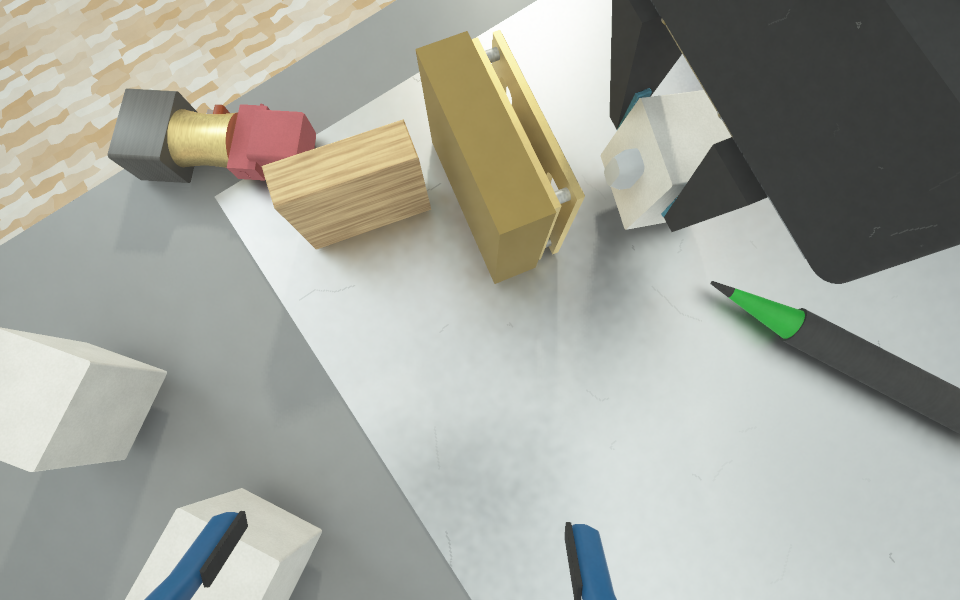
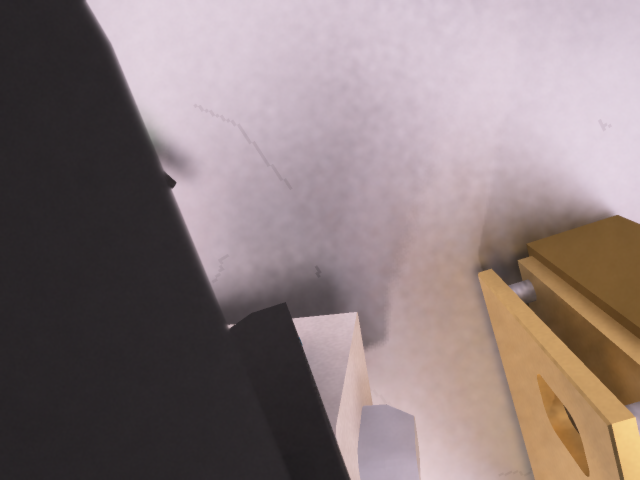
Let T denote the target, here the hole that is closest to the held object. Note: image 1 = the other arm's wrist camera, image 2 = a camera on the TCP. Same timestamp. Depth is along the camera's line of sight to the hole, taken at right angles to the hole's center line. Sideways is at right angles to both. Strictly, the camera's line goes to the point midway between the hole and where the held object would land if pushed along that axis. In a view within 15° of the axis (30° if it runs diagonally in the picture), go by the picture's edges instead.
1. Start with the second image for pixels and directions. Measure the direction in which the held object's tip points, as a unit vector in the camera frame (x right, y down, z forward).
[0.98, -0.12, -0.18]

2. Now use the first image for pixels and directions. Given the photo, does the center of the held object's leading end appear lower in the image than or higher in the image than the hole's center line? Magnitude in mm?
1 mm lower

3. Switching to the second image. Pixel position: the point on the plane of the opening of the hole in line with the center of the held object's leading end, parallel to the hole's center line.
(552, 411)

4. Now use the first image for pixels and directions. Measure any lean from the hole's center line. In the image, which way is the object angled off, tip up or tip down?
Tip up

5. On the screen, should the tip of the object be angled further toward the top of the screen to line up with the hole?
No

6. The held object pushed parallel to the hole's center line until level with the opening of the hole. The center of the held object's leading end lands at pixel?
(557, 193)

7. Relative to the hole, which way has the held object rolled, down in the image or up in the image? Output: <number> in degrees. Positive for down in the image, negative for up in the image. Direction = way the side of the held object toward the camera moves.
1

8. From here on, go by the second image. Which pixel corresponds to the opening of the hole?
(561, 422)

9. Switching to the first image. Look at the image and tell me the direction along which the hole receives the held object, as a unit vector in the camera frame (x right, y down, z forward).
[-0.92, 0.38, -0.09]

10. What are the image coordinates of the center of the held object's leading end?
(611, 171)

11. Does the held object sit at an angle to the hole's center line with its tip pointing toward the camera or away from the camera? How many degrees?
4 deg toward

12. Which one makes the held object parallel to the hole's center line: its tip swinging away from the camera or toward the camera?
Away

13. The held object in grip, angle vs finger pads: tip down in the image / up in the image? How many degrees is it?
9 deg up

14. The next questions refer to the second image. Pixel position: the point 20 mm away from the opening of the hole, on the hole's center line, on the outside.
(447, 455)

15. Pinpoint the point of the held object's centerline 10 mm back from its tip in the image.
(362, 453)

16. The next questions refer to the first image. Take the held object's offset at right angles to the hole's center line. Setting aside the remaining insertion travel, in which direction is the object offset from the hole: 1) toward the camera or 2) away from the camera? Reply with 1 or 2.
2

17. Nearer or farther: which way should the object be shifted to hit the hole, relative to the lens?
Nearer

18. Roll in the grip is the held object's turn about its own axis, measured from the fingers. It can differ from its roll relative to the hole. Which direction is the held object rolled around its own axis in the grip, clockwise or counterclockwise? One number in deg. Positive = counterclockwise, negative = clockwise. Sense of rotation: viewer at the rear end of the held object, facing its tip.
1

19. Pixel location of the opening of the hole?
(559, 189)

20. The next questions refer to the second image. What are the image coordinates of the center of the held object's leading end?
(417, 450)

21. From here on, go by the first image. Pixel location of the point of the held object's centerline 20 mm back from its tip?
(654, 165)

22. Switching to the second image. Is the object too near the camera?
No

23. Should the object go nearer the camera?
Yes
